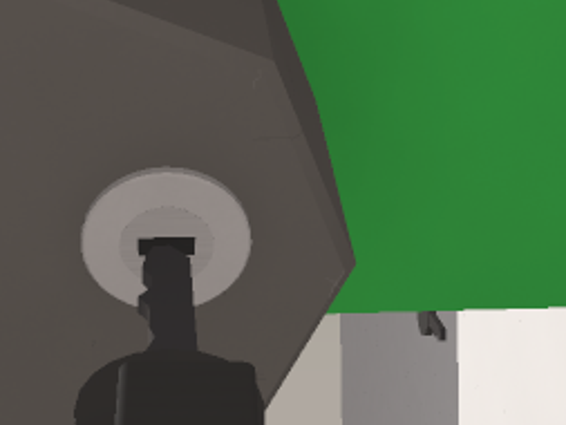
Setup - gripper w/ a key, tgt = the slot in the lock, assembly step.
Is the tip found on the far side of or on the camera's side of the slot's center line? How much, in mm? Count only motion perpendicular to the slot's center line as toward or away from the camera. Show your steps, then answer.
Tip at x=161, y=253, slot at x=166, y=246
Gap along the axis ≈ 5.6 mm
Pushed straight in, it lands at x=160, y=229
Its miss has a component of 17.0 px towards the camera
Scale that way ≈ 5.75 px/mm
Offset = 17.0 / 5.75 = 3.0 mm
Answer: Camera's side, 3.0 mm
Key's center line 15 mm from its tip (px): x=165, y=321
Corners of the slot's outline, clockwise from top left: x=137, y=237, x=195, y=236, x=195, y=255, x=138, y=256
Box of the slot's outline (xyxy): [137, 236, 195, 256]
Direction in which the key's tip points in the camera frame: [-0.06, -0.63, 0.78]
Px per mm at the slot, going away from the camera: 5.7
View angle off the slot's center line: 36°
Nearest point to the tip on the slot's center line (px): x=167, y=270
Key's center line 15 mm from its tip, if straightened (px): x=164, y=323
